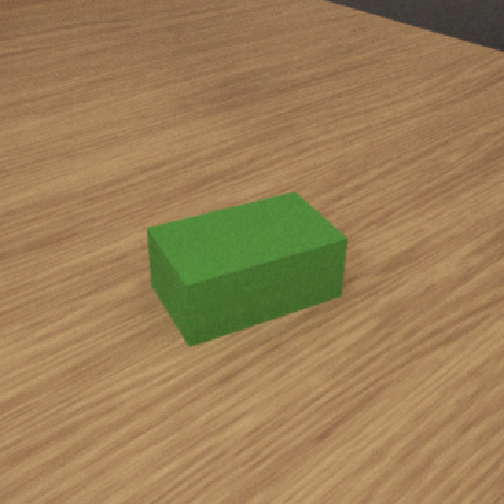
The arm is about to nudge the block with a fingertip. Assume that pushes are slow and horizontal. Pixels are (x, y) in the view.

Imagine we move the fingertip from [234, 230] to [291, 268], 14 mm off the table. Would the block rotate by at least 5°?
Yes.

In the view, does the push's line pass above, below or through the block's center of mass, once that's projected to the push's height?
Above it

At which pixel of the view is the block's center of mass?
[246, 263]
